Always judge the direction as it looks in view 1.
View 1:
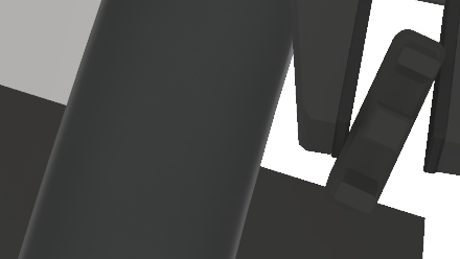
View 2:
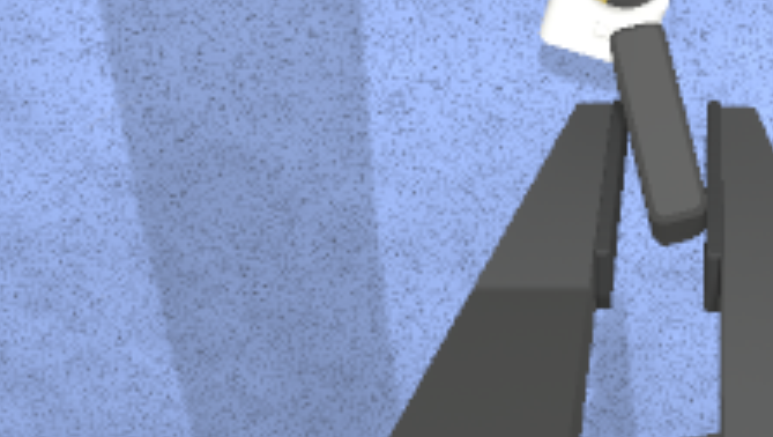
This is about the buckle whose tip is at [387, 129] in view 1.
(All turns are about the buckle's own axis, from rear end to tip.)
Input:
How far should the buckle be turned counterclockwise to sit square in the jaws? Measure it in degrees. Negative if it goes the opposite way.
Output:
+15
